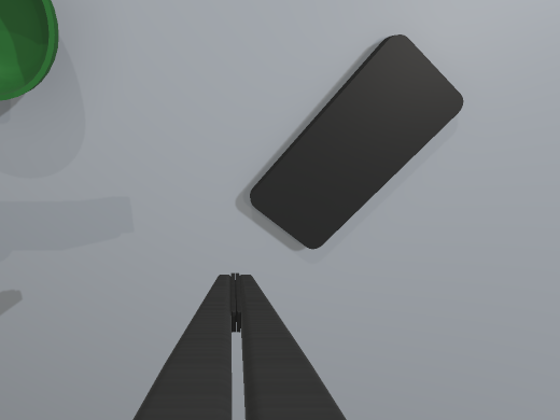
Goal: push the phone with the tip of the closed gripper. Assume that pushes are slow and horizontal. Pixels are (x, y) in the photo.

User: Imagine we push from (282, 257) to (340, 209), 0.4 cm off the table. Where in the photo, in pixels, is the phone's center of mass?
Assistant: (349, 152)

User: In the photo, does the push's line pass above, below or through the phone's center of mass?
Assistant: Below it

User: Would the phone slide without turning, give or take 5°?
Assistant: No.
